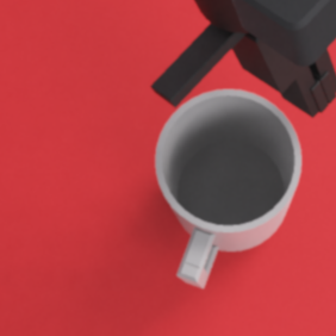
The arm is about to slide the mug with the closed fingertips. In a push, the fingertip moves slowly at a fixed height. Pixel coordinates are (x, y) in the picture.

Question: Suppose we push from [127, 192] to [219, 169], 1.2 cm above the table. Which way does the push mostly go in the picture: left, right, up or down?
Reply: right

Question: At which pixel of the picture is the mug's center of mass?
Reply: [226, 190]

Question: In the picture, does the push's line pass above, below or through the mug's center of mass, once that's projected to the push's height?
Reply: Above it

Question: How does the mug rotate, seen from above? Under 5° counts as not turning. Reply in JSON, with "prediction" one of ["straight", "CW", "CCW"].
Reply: {"prediction": "CW"}
